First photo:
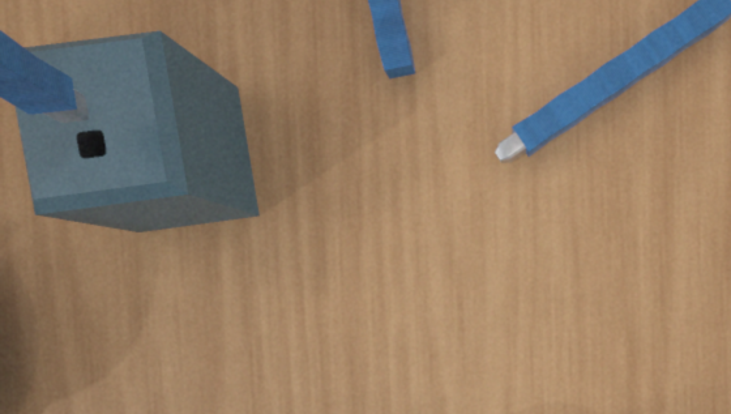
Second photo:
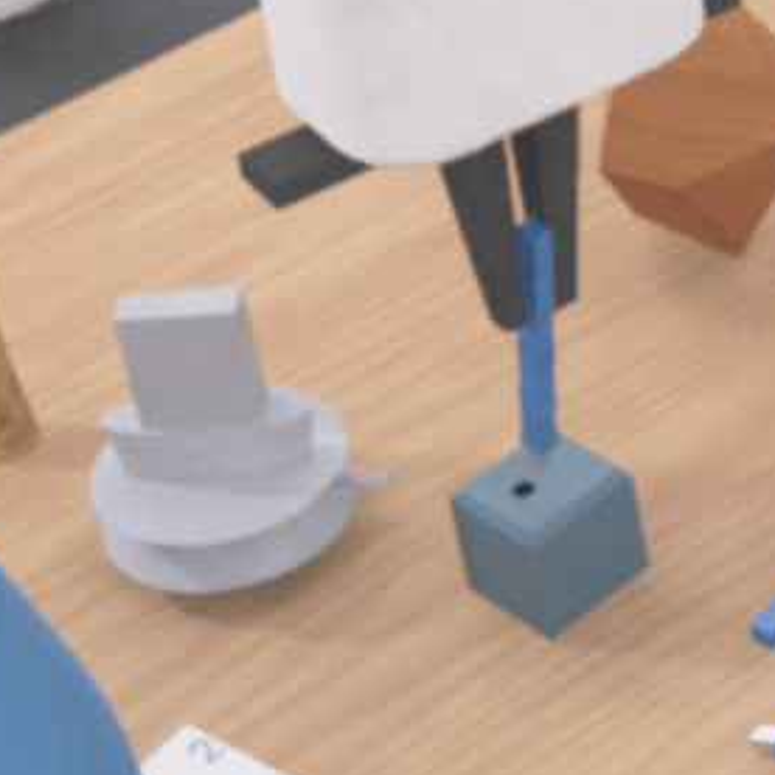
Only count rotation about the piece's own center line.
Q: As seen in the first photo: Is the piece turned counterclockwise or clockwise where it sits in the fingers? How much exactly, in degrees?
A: counterclockwise, 12°
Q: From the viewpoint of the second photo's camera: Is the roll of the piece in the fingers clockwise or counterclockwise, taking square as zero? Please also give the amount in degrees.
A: counterclockwise, 12°
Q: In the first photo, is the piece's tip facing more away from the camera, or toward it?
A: away
